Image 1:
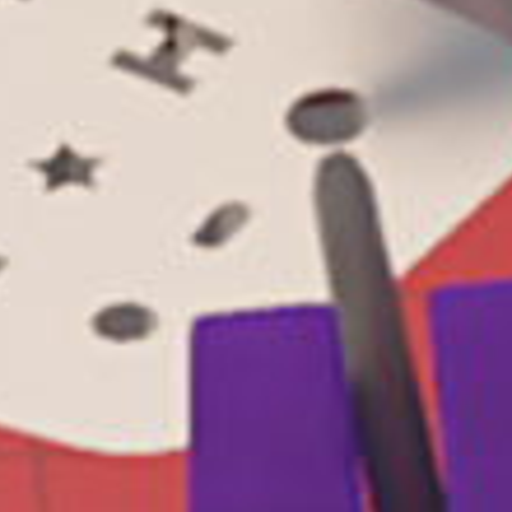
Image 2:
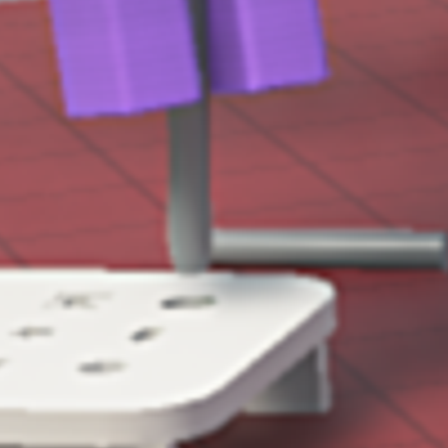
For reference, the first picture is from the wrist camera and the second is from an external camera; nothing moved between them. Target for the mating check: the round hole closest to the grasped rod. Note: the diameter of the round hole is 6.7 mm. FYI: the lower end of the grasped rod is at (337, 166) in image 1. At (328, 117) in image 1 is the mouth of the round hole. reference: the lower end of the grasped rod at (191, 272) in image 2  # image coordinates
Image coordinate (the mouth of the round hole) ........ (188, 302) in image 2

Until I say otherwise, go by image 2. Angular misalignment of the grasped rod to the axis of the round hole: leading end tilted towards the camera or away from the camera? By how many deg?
3° towards

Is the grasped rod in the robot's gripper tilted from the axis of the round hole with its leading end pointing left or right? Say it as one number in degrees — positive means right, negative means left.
-3

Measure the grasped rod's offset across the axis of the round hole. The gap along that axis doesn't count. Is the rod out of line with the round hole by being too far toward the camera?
Yes

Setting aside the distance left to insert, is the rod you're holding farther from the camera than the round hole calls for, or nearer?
Nearer
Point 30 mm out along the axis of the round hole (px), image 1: (369, 458)
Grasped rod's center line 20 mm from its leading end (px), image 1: (381, 380)
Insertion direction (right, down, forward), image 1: [-0.12, -0.78, 0.61]
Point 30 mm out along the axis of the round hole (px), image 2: (171, 47)
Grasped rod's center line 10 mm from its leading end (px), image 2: (189, 186)
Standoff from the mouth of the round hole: 3.8 mm
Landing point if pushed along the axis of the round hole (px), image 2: (193, 304)
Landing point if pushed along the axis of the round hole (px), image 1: (332, 127)
